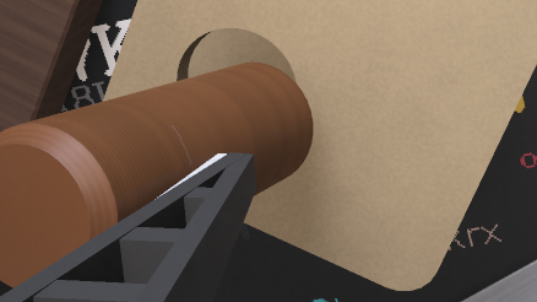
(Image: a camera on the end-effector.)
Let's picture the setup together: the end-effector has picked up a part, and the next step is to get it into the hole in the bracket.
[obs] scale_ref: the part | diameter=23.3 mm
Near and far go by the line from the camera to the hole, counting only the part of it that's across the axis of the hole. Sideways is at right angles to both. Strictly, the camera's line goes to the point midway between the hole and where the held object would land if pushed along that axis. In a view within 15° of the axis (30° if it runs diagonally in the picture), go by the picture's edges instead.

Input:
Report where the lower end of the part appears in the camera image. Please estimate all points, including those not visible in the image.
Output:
(264,120)
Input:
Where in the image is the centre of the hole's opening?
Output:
(236,88)
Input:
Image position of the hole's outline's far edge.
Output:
(190,118)
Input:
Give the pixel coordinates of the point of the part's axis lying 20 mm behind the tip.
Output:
(183,153)
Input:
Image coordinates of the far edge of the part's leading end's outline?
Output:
(228,144)
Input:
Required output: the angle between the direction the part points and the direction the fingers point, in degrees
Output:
10.1
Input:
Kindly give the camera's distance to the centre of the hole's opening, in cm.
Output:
14.8 cm
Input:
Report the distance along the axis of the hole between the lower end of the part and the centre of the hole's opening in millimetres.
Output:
1.8 mm
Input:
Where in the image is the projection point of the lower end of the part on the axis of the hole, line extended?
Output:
(231,91)
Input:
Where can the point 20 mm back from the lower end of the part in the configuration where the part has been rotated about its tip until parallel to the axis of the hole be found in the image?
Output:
(200,166)
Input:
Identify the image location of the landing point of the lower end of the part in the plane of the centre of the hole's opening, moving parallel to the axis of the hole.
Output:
(269,116)
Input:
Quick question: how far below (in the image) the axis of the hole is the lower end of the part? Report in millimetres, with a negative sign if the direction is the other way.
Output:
8.0
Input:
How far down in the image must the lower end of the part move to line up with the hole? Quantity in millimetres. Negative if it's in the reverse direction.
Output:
-8.0
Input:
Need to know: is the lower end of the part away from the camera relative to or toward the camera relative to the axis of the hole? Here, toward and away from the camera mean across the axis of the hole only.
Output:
toward
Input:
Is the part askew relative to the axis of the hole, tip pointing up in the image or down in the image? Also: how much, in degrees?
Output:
9.3 degrees down
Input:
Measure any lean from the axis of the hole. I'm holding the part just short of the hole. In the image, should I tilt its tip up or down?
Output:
Up
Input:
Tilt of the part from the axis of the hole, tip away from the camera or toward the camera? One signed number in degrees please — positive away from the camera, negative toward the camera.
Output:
-3.9
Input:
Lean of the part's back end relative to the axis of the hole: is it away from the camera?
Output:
yes
